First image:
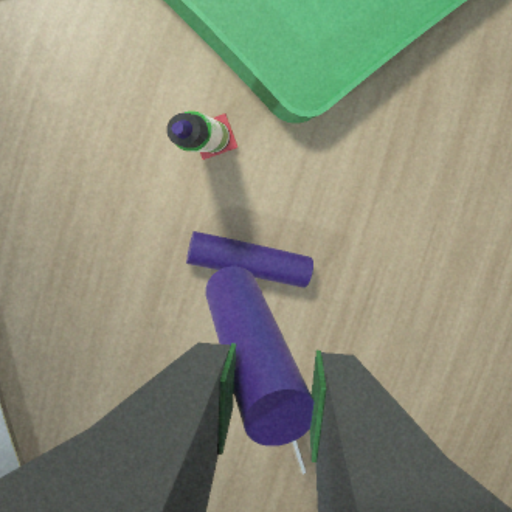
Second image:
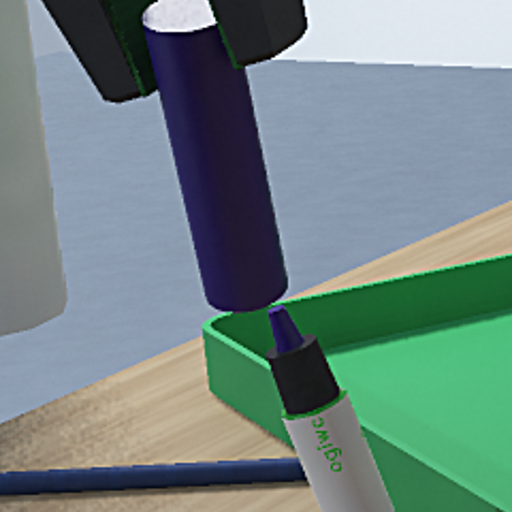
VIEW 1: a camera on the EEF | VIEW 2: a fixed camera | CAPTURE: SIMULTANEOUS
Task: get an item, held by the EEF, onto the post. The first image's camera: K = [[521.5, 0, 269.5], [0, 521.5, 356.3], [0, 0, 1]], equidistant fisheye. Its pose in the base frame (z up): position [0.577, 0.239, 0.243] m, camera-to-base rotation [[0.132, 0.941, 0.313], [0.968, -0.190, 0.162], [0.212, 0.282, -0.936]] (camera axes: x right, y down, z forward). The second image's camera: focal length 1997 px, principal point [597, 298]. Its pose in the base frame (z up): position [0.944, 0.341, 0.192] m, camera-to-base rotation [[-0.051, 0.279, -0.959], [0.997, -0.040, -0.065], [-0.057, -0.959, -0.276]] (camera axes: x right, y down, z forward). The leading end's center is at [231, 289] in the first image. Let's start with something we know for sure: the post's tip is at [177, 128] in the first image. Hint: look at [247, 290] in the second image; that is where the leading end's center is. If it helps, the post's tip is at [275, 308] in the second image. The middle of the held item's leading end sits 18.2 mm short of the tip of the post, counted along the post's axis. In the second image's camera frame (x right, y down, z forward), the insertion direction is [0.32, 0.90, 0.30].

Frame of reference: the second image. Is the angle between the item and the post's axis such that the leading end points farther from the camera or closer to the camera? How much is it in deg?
19 degrees farther

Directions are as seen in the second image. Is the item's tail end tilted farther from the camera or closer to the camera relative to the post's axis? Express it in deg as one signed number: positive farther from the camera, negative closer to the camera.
-19

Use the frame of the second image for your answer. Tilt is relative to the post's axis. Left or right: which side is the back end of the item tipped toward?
Right

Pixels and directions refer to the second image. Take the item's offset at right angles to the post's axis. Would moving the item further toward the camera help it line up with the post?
No

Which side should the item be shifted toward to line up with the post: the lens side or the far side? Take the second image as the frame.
the far side
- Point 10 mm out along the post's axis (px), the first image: [170, 126]
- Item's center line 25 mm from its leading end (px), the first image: [249, 336]
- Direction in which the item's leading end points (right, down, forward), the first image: [-0.24, -0.57, 0.79]
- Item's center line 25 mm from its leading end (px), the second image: [221, 170]
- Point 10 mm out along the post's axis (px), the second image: [257, 264]
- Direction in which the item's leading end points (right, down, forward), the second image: [0.08, 0.82, 0.56]
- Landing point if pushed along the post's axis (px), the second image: [284, 380]
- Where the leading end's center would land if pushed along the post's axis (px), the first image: [237, 275]

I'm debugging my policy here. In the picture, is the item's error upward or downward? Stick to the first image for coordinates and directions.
Downward

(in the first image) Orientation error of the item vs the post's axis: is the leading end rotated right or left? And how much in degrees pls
16 degrees left
